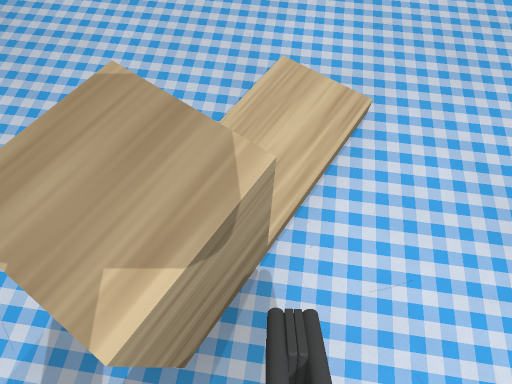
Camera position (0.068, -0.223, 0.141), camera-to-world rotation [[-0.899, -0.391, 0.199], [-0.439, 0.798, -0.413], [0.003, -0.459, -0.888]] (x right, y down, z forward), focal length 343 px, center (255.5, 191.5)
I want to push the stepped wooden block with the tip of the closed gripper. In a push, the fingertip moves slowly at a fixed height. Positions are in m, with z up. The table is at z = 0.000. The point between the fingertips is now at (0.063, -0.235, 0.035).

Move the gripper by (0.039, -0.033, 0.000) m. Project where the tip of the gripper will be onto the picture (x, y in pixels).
(225, 190)

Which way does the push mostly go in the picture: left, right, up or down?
up

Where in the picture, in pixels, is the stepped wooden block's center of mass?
(185, 211)

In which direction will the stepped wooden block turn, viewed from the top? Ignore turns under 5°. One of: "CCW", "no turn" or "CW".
CCW

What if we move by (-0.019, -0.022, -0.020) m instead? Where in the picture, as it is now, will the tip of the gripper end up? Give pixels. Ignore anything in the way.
(359, 304)

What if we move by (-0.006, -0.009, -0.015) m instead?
(315, 321)

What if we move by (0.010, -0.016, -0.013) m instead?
(278, 279)
